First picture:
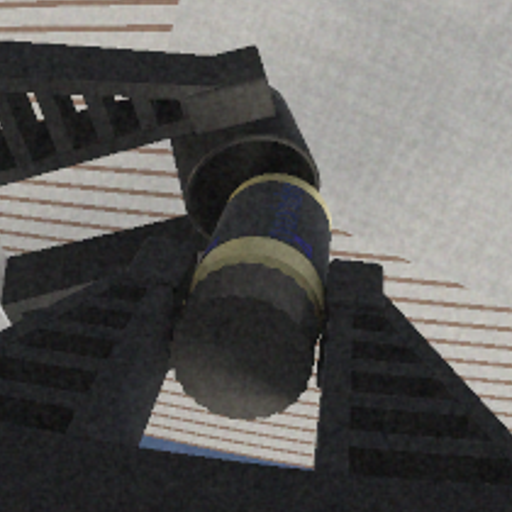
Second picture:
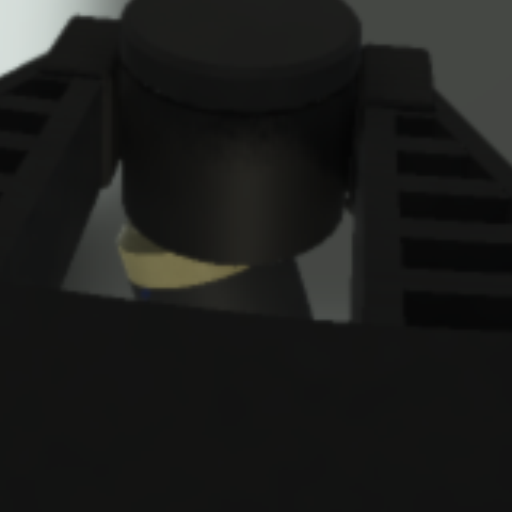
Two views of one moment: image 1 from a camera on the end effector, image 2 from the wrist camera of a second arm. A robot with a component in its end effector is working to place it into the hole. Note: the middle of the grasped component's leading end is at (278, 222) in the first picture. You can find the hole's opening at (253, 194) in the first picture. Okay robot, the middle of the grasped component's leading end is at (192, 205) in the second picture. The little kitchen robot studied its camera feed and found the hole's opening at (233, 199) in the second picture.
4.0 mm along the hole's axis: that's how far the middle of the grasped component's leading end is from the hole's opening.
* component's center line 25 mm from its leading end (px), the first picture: (264, 270)
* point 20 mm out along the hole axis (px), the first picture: (274, 253)
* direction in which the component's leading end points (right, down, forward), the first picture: [0.04, -0.27, 0.96]
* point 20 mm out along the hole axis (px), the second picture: (228, 313)
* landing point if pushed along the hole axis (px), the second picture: (193, 181)
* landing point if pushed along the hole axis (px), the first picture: (273, 211)
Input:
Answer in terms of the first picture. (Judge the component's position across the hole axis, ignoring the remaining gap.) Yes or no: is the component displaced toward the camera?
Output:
No
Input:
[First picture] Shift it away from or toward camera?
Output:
Toward
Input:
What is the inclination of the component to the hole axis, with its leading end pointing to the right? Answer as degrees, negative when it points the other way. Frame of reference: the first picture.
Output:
+13
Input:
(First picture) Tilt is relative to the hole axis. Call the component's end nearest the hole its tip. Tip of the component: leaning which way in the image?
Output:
Right
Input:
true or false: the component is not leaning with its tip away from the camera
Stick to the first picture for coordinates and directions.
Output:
false
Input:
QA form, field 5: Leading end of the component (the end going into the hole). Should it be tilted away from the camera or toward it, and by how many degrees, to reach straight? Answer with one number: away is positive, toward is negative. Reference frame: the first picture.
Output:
-21°
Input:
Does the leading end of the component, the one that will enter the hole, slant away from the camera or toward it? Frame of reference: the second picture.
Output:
away
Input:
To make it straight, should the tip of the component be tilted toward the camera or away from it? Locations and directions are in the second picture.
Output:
The tip should be tilted 17° toward the camera.
